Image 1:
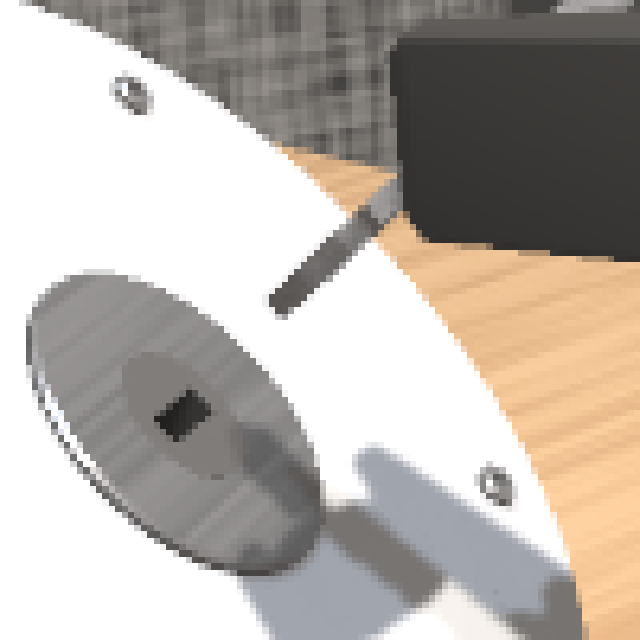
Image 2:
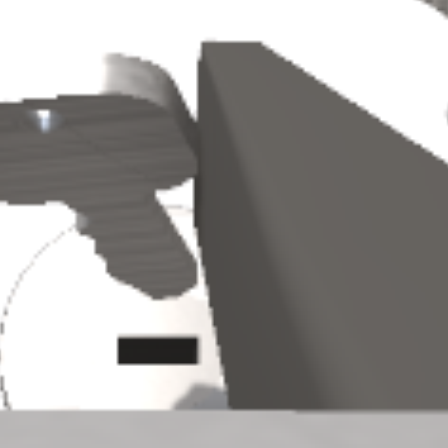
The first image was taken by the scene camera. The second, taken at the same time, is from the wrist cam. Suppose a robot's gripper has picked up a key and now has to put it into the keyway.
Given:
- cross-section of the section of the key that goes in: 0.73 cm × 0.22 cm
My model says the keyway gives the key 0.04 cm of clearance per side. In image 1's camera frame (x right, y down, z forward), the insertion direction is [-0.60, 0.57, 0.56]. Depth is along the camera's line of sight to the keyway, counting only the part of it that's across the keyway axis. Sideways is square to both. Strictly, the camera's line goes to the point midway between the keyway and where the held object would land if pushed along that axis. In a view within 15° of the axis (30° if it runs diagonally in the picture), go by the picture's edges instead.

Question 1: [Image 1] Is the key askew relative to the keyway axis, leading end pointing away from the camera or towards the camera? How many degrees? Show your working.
If it were straight, the key would be seen about 60° from end-on
It's seen about 44° from end-on
Its rear end leans 60 - 44 = 16° towards the camera, so its leading end points away from the camera
Answer: away, 16 degrees

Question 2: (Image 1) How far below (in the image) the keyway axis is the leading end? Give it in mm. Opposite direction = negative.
-1.0
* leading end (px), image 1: (280, 304)
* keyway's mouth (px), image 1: (183, 415)
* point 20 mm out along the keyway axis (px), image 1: (332, 271)
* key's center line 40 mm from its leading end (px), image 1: (556, 42)
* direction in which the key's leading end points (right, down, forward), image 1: [-0.47, 0.44, 0.77]
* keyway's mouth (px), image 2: (158, 350)
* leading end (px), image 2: (165, 287)
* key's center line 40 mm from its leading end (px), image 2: (45, 110)
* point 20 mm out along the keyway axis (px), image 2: (170, 275)
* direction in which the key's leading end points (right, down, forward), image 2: [0.22, 0.42, 0.88]
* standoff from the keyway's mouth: 14.4 mm
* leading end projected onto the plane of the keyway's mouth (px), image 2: (157, 340)
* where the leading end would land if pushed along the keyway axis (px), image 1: (175, 407)
